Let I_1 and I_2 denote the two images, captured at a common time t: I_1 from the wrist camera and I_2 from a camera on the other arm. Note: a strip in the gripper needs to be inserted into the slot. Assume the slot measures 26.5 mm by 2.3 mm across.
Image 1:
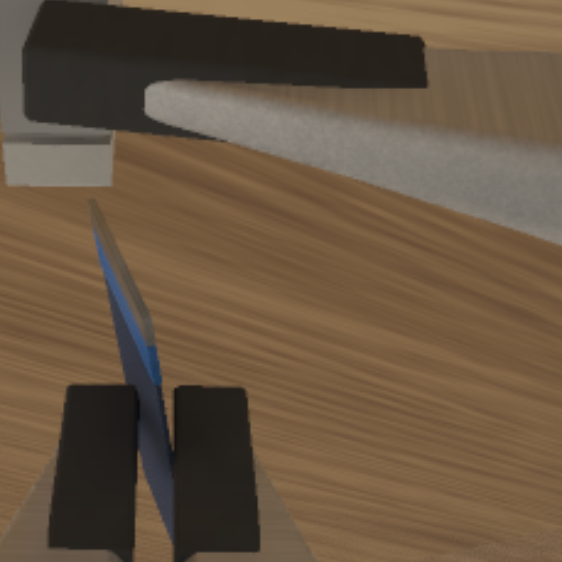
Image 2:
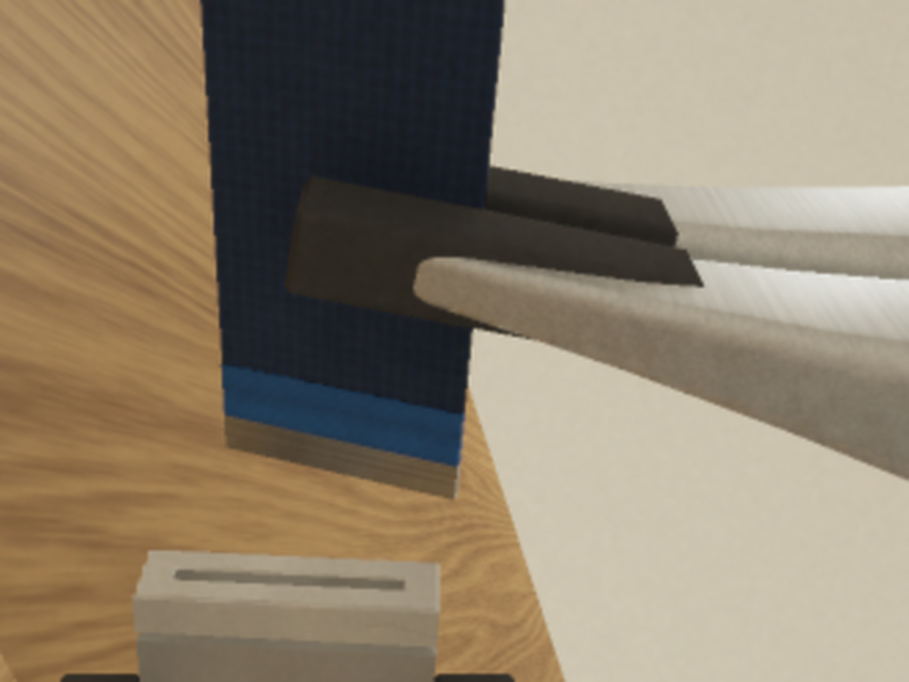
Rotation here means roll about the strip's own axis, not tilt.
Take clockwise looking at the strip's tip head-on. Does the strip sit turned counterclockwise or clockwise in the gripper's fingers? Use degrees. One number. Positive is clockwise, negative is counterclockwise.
-17
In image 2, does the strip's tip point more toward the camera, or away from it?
away
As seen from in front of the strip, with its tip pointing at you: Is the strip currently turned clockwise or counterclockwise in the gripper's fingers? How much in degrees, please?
17° counterclockwise
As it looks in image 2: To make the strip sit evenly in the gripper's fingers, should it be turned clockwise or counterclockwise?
counterclockwise
